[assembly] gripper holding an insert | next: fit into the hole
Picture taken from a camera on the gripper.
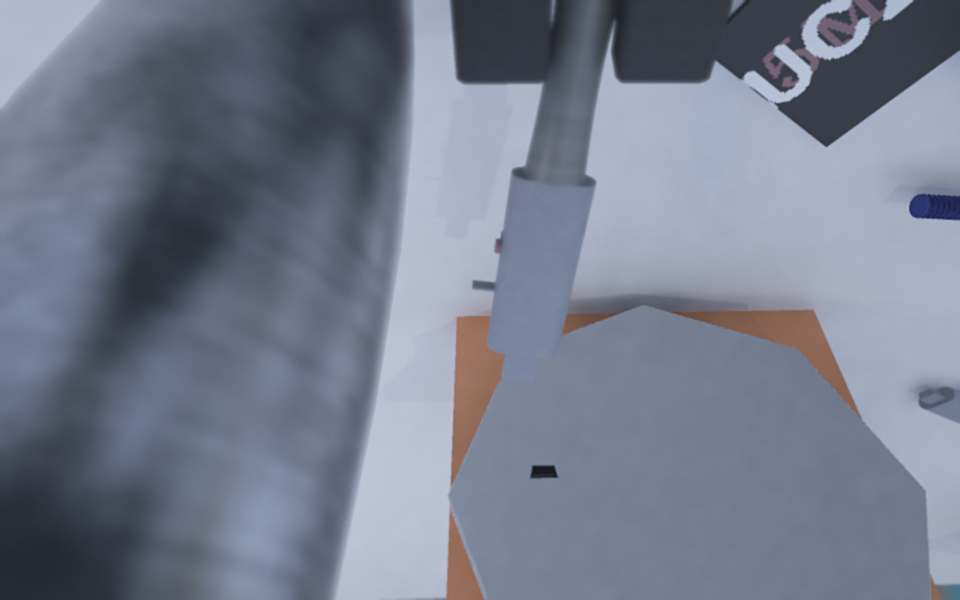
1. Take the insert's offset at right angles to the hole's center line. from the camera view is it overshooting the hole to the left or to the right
to the left

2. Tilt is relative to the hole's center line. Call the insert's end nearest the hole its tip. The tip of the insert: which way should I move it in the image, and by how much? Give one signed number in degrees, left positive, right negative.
-5.9°

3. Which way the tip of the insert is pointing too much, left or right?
It points too much to the left.

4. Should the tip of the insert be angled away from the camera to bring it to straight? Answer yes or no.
yes

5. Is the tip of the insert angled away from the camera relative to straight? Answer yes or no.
no
